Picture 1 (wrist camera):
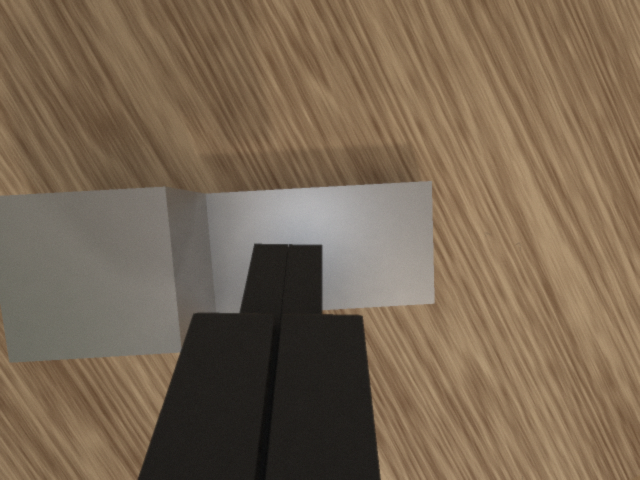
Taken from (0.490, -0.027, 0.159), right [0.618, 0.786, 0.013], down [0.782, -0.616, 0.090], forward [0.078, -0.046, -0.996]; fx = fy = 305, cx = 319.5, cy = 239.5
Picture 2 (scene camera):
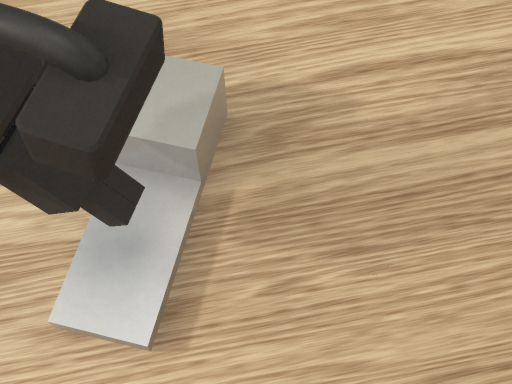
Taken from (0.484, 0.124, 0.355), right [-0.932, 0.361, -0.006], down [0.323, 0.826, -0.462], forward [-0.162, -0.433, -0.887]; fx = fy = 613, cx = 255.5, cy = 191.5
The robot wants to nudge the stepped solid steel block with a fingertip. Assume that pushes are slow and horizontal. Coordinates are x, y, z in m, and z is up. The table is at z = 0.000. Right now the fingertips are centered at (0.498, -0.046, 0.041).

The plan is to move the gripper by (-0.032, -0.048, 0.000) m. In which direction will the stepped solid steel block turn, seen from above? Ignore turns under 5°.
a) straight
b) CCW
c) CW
a

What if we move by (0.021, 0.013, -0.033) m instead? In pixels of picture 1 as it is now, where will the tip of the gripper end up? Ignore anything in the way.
(342, 265)

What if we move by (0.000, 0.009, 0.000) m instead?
(308, 244)

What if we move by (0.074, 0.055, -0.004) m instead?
(507, 315)

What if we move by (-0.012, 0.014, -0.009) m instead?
(299, 213)

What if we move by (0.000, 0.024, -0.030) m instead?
(333, 219)
